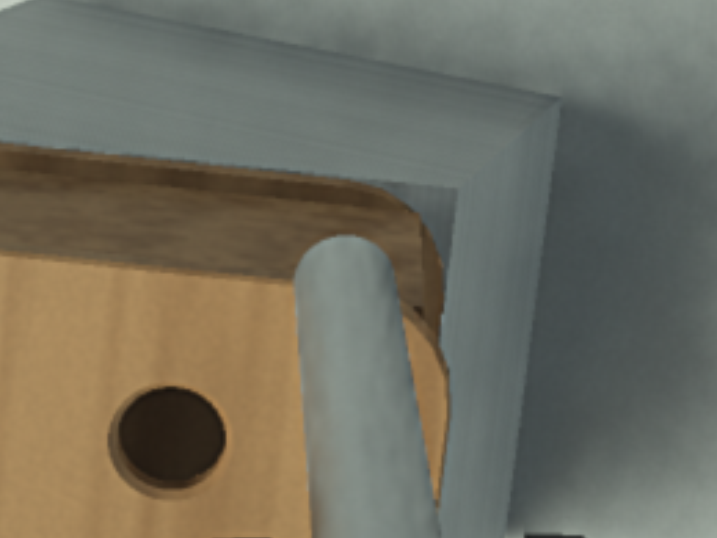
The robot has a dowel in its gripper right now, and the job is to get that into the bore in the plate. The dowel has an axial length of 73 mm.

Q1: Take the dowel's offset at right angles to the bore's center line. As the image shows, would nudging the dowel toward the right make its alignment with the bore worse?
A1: Yes

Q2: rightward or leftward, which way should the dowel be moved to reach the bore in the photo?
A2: leftward

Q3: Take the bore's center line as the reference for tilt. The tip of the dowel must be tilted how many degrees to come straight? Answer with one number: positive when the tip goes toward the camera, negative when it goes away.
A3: -3°

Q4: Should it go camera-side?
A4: No.

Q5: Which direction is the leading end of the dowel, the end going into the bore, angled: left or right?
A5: left
